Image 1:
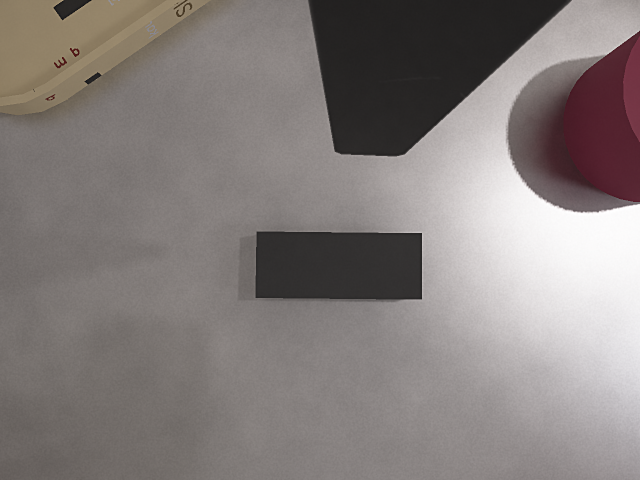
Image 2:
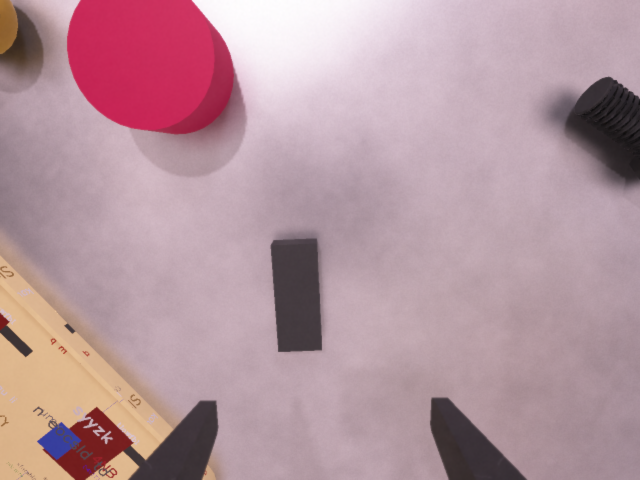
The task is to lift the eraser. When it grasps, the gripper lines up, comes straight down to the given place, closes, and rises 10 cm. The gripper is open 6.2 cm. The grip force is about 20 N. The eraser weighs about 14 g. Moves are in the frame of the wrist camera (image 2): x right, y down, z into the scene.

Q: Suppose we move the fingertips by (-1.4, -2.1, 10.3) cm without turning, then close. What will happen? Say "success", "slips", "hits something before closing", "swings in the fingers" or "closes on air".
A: success
